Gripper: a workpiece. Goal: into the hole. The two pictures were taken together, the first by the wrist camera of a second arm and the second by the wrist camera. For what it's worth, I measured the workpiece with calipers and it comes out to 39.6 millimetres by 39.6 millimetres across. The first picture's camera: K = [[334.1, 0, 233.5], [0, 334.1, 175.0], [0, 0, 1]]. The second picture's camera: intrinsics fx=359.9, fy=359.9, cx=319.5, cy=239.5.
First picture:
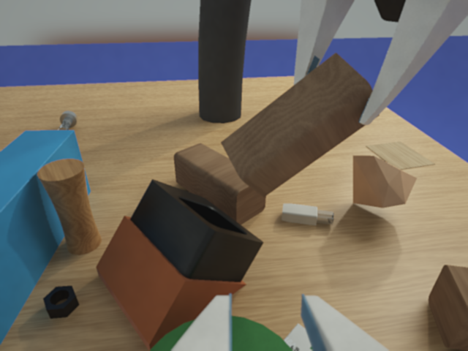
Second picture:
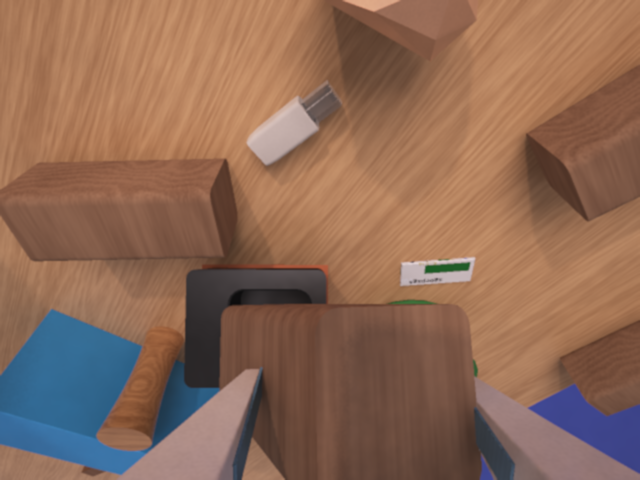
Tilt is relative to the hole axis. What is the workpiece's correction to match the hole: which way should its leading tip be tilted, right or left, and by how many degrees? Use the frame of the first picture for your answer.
Right, 23 degrees
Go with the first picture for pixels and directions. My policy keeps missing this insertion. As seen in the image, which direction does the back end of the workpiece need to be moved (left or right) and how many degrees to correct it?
Left, 23 degrees
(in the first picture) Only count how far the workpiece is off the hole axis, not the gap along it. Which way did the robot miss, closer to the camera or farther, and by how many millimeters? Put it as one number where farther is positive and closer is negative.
-2.1 mm
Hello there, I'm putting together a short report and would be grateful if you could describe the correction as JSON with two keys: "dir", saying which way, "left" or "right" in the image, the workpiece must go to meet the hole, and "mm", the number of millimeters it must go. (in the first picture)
{"dir": "left", "mm": 2.9}
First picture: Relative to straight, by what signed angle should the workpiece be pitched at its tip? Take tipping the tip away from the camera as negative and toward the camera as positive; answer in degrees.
+10°
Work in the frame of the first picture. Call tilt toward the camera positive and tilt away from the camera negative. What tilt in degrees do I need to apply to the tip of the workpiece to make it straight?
+10°
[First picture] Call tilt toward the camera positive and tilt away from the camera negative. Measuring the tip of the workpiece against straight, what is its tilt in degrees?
-10°
